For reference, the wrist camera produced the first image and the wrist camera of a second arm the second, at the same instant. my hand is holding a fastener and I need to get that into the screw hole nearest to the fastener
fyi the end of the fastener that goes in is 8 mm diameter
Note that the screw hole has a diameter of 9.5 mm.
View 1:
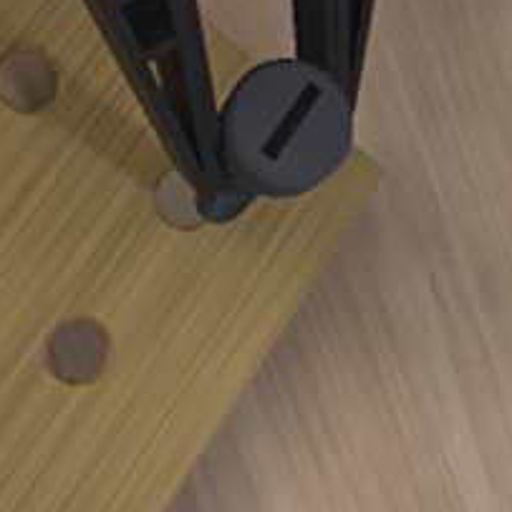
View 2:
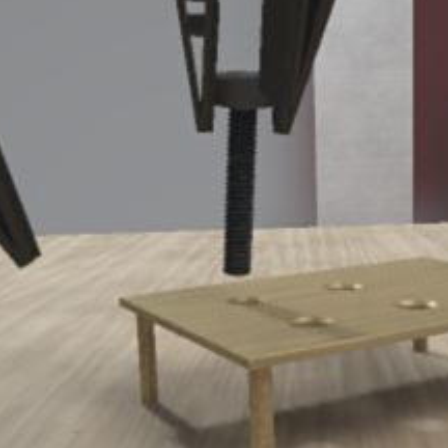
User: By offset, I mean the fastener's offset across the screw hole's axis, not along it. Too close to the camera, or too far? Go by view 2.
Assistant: Too far.
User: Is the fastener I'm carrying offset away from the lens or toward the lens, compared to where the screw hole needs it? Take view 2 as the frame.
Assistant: It's offset away from the lens.
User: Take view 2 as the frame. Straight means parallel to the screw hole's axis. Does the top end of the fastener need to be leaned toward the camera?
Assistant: No
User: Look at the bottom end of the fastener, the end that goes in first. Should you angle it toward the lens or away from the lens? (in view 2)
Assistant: toward
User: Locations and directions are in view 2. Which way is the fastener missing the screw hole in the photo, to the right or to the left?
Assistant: It's missing it to the left.
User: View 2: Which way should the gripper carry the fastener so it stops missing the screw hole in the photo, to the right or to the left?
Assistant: It should carry it to the right.
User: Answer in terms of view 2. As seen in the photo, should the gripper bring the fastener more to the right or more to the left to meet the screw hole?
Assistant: It should bring it more to the right.
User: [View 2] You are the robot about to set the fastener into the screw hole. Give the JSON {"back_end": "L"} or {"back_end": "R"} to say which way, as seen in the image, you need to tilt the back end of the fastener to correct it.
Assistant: {"back_end": "L"}
